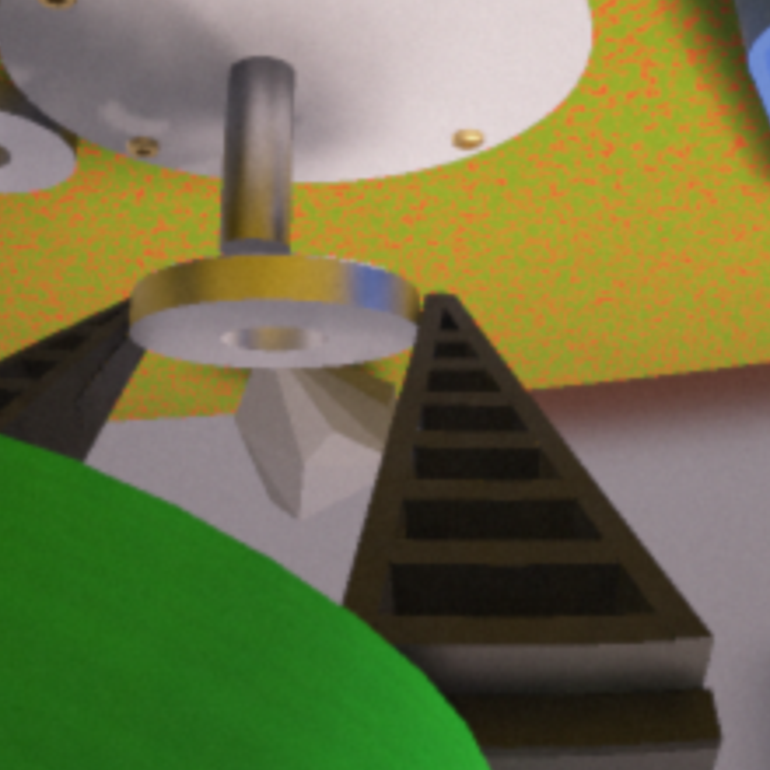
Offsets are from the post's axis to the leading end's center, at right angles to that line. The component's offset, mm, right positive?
3.3 mm
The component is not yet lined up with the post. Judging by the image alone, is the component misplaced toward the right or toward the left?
Toward the right
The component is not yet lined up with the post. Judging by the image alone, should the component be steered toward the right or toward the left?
Toward the left
